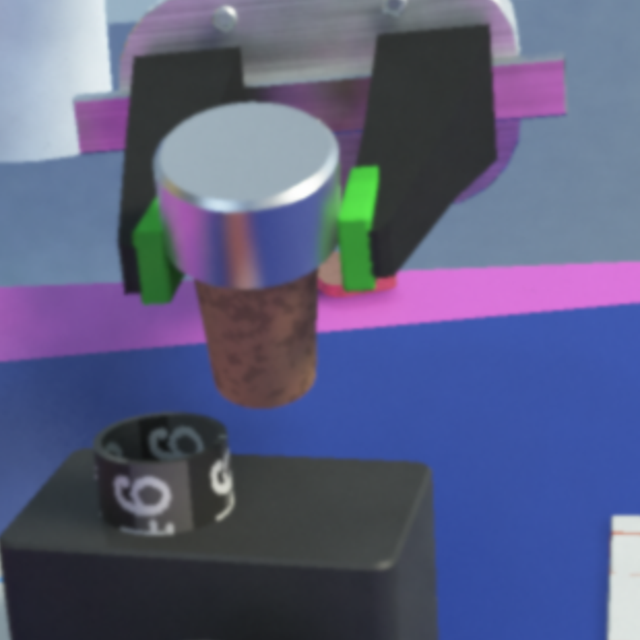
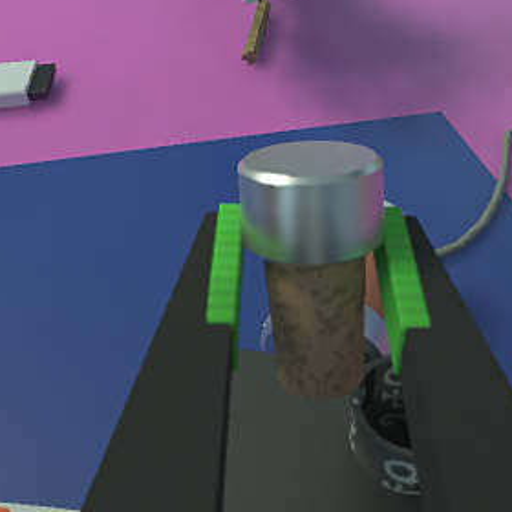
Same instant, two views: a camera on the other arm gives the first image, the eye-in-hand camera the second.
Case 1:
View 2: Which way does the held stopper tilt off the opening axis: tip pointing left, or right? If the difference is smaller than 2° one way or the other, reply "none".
right
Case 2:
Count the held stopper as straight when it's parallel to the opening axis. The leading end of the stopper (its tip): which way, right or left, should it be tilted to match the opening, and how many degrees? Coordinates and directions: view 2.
Left, 6°
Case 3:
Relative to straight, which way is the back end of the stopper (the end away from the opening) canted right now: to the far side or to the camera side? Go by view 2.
Far side
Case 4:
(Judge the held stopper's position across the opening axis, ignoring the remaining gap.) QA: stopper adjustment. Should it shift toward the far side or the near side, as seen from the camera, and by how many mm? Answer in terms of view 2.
Far side, 4.3 mm
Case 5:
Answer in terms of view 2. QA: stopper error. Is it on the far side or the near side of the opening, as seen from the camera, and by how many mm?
Near side, 4.3 mm
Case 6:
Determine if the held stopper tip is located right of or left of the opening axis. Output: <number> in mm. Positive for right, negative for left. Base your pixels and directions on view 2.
-17.3
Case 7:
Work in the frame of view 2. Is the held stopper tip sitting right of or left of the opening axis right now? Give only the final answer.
left
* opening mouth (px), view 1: (160,437)
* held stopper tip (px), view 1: (264,374)
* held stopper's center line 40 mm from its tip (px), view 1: (246,168)
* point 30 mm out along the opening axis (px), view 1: (143,261)
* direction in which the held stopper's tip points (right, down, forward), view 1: [0.10, 0.74, 0.67]
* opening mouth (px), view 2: (407,401)
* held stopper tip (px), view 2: (320,373)
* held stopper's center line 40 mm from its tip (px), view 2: (310,173)
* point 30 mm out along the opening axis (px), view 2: (420,296)
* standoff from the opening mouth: 10.3 mm
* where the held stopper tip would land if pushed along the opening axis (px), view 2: (319,406)
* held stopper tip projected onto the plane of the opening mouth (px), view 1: (269,433)
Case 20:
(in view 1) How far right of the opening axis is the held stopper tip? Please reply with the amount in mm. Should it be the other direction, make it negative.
17.7
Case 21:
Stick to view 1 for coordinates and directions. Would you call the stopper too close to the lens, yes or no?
Yes
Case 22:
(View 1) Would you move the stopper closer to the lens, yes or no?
No
